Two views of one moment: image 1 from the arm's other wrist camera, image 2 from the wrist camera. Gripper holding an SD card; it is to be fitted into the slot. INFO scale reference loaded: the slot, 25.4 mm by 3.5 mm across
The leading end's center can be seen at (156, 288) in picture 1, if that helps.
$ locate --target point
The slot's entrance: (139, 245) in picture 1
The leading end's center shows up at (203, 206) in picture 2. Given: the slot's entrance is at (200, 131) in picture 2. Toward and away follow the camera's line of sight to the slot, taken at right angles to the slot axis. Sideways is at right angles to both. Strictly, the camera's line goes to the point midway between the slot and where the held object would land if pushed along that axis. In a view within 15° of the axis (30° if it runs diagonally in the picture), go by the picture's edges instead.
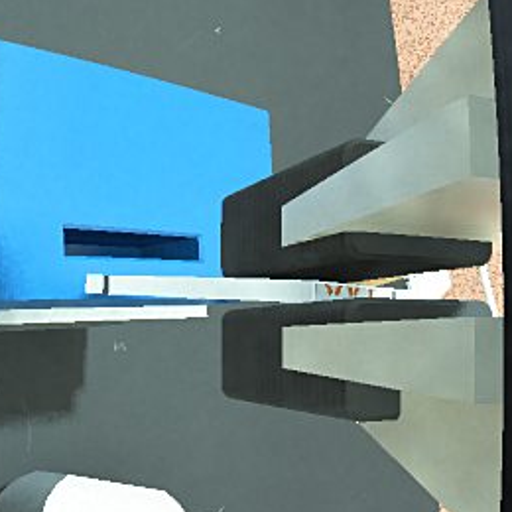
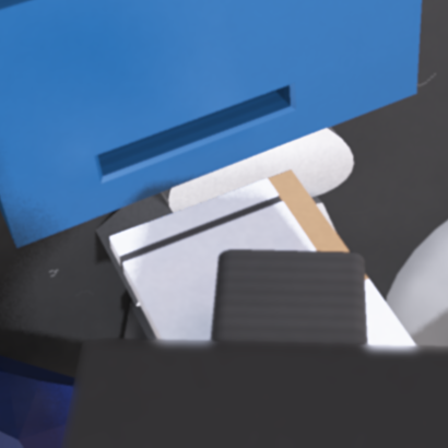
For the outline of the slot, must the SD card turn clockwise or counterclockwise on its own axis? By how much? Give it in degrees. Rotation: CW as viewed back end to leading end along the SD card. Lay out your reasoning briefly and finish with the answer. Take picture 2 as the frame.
Across its leading end, its midline runs from (109, 241) to (290, 173)
Matched to the slot, that would run from (110, 243) to (290, 171)
So it's rolled about 2° clockwise
Answer: 2 degrees counterclockwise
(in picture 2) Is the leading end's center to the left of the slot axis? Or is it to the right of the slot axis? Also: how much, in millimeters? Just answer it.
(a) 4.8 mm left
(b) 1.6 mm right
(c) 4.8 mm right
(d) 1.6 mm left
a
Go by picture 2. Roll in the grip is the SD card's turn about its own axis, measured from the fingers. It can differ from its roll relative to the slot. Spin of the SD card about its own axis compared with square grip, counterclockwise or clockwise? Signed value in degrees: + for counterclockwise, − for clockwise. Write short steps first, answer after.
Across its leading end, its midline runs from (109, 241) to (290, 173)
Square in the fingers, that would run from (109, 241) to (290, 173)
So it's rolled about 0°
Answer: 0
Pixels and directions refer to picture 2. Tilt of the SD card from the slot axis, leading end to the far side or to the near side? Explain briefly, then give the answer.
Leading end at (203, 206)
10 mm back along its center line: (239, 266)
If it were straight, that would be at (239, 260)
The difference has a component of 5.9 px to the far side
At about 5.4 px/mm, that's 5.9 / 5.4 = 1.1 mm
Its back end leans asin(1.1 / 10) = 6° that way, so its leading end points to the near side
Answer: near side
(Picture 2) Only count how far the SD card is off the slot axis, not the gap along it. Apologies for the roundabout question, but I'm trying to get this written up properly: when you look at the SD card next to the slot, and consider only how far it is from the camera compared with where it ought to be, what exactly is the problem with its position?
It's too far from the camera
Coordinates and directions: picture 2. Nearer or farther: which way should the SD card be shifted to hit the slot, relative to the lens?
Nearer
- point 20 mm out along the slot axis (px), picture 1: (254, 224)
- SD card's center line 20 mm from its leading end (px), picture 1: (283, 293)
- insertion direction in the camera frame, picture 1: [-0.79, 0.04, 0.61]
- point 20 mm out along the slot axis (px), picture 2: (275, 237)
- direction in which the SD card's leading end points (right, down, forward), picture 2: [-0.47, -0.65, 0.59]
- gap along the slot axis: 5.7 mm
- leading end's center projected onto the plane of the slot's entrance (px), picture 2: (184, 177)
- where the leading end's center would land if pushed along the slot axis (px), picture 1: (126, 291)
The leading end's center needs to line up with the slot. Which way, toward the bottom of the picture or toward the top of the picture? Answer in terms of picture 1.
up
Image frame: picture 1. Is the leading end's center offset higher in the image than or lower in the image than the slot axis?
lower
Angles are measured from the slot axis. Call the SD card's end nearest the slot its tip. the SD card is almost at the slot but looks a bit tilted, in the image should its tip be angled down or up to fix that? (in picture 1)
its tip should be angled down.
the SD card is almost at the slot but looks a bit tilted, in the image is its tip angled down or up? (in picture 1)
its tip is angled up.
